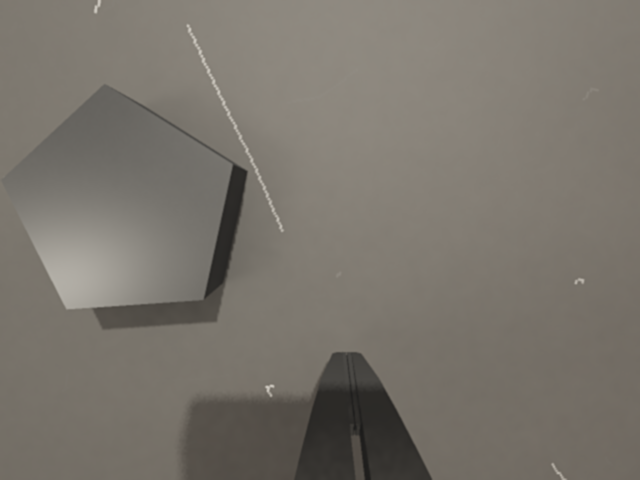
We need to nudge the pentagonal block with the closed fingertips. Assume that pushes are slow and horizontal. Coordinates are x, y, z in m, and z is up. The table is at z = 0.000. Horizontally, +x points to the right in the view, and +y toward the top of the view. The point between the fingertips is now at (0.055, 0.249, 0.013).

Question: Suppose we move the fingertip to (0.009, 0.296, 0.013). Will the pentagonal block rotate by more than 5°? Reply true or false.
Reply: true

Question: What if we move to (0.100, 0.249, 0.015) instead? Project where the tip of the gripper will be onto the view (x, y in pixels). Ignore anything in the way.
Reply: (484, 359)
